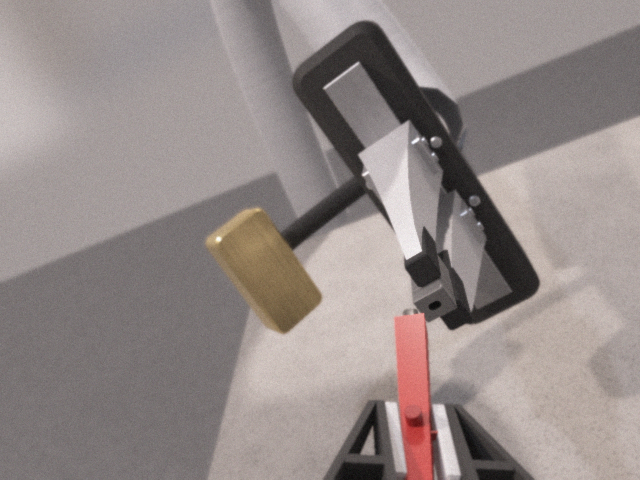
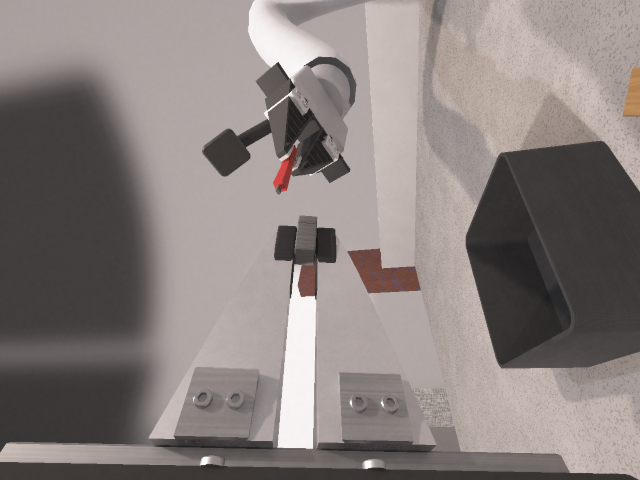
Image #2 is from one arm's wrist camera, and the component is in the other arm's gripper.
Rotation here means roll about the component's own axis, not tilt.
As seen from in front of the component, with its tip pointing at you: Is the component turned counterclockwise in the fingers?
No

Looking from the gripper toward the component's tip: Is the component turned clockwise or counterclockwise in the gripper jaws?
Counterclockwise
